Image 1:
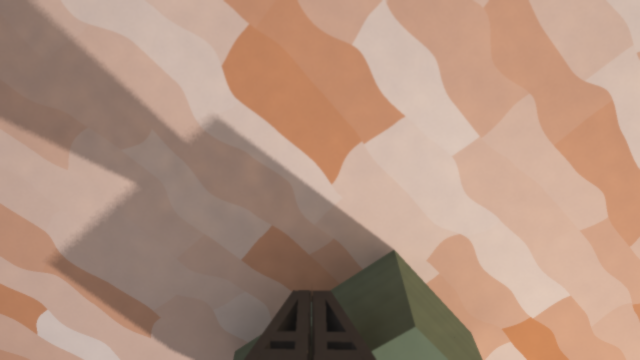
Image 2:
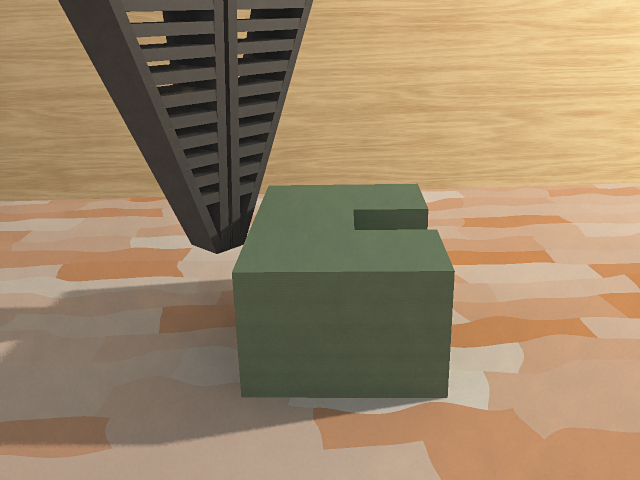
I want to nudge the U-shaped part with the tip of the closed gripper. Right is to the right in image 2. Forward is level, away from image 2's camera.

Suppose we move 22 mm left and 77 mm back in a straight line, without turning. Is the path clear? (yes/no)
yes
